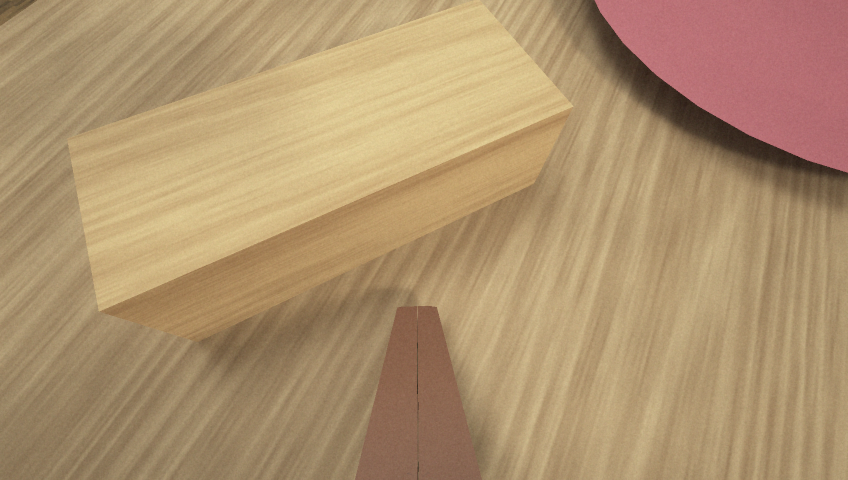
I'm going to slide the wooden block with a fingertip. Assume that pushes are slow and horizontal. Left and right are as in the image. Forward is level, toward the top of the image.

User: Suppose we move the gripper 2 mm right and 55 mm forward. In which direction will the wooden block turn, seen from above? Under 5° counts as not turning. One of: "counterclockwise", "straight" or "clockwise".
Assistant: counterclockwise

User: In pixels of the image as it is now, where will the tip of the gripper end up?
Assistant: (423, 160)

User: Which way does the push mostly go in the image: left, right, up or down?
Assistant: up

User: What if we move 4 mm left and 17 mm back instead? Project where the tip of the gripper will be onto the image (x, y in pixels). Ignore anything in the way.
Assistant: (400, 374)

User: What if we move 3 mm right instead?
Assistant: (426, 315)

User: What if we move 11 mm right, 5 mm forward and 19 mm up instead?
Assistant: (461, 279)
